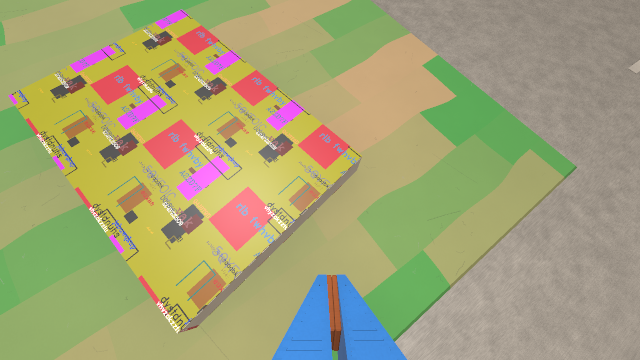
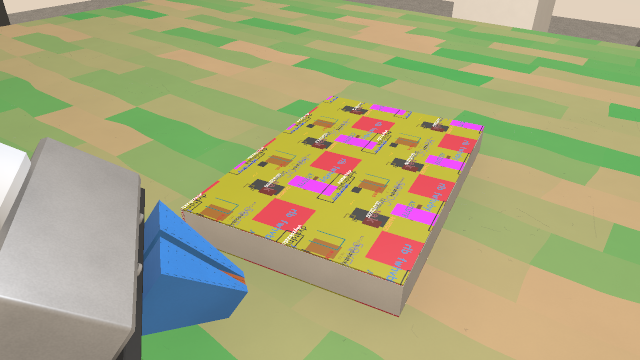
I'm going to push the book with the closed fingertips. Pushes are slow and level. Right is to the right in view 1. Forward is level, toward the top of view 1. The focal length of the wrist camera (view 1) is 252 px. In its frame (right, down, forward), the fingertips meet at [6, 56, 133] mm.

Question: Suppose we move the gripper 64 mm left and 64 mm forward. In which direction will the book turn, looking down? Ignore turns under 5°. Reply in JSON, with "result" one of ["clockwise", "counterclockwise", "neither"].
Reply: {"result": "neither"}
